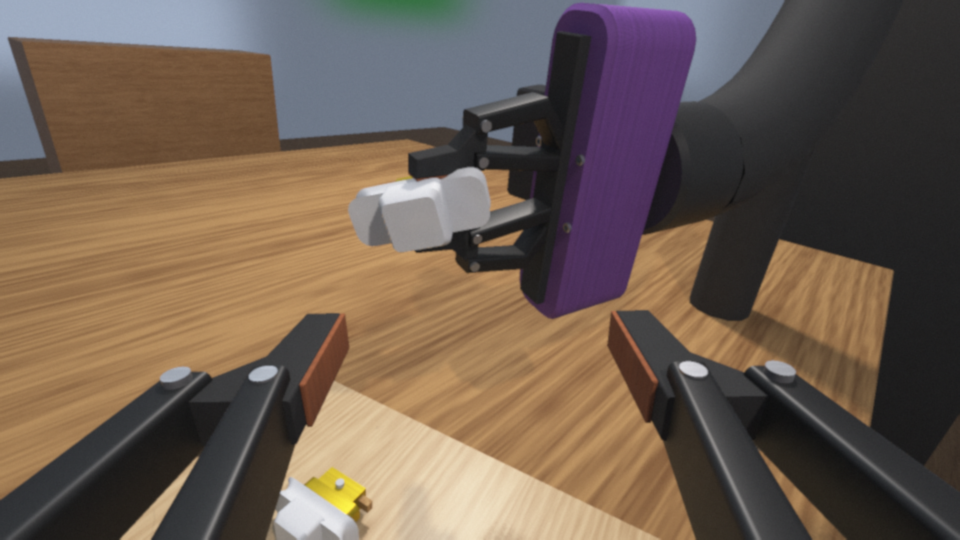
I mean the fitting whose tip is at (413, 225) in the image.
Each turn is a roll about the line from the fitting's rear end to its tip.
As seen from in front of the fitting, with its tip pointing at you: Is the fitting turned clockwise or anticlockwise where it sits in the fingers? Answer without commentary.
Anticlockwise
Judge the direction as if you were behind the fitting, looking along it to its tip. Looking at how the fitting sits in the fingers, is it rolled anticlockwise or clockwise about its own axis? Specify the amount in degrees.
Clockwise, 17°
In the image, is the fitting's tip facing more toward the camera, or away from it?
Toward
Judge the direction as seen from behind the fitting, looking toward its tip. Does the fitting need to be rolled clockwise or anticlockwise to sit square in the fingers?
Anticlockwise
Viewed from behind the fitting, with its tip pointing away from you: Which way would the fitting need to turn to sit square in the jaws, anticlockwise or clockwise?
Anticlockwise
